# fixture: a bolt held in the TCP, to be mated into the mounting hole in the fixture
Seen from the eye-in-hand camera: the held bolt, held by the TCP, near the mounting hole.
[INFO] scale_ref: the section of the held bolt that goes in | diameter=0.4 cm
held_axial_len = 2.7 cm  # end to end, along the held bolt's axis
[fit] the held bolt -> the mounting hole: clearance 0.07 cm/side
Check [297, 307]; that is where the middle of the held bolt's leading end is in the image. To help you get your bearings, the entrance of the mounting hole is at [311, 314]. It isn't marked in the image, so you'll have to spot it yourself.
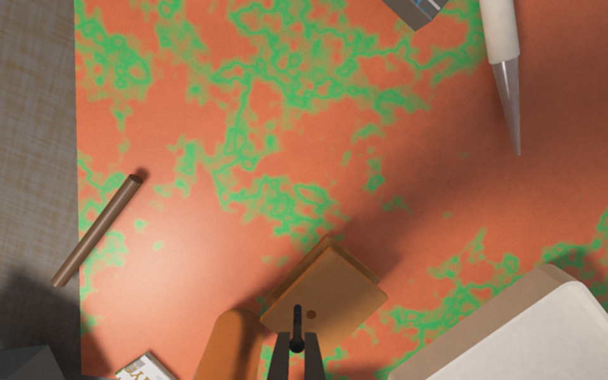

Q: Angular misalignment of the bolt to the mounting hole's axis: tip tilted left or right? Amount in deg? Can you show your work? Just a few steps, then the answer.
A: Tip at [297, 307]
20 mm back along its center line: [297, 335]
If it were straight, that would be at [297, 335]
The difference has a component of 0.0 px right
At about 2.32 px/mm, that's 0.0 / 2.32 = 0.0 mm
Its rear end leans asin(0.0 / 20) = 0° that way
Answer: 0°
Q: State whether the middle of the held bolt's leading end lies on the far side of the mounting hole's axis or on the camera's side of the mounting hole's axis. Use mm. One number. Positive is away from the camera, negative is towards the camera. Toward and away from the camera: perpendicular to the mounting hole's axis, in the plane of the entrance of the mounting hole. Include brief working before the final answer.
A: Tip at [297, 307], mounting hole at [311, 314]
Gap along the axis ≈ 6.2 mm
Pushed straight in, it lands at [297, 299]
Its miss has a component of 15.0 px towards the camera
Scale that way ≈ 1.69 px/mm
Offset = 15.0 / 1.69 = 8.9 mm
Answer: -8.9
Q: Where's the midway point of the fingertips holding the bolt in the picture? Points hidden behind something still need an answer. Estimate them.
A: [297, 335]
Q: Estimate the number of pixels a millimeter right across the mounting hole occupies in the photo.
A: 1.9
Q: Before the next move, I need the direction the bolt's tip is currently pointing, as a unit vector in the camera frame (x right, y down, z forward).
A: [-0.01, -0.26, 0.97]
